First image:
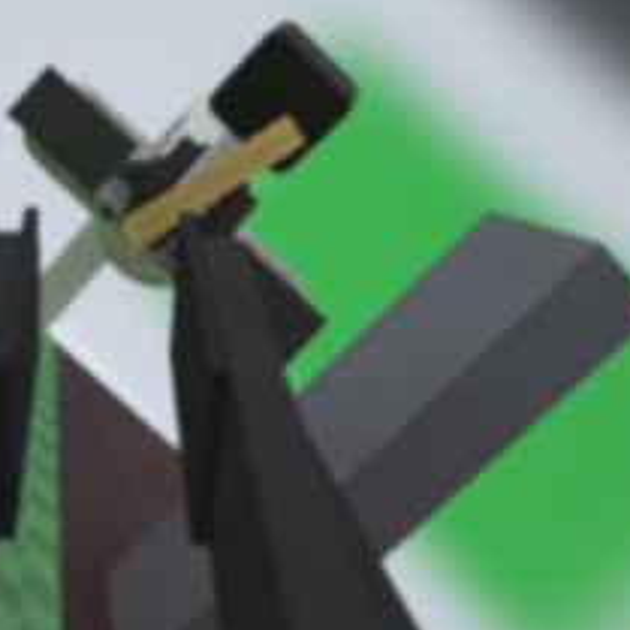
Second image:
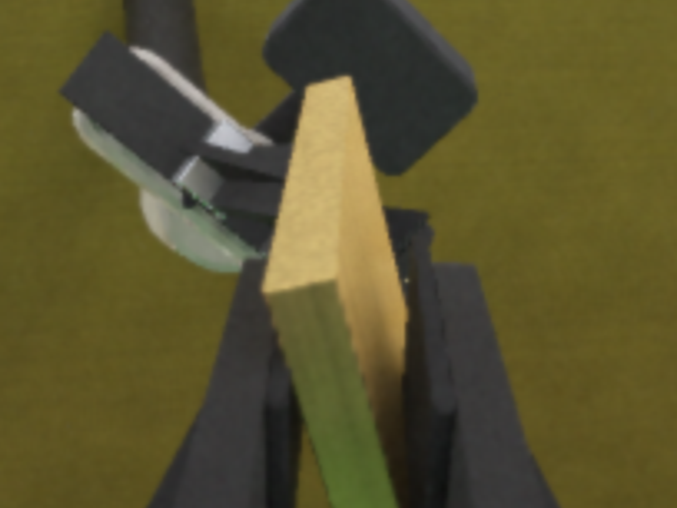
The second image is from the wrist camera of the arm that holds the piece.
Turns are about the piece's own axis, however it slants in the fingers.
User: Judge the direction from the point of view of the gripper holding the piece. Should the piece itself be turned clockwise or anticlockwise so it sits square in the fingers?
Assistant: clockwise

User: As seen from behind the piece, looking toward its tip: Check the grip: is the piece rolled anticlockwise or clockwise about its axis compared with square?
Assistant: anticlockwise

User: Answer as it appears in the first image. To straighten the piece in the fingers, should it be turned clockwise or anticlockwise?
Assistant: anticlockwise

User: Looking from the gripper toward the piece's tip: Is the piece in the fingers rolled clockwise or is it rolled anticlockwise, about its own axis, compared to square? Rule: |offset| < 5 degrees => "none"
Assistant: anticlockwise
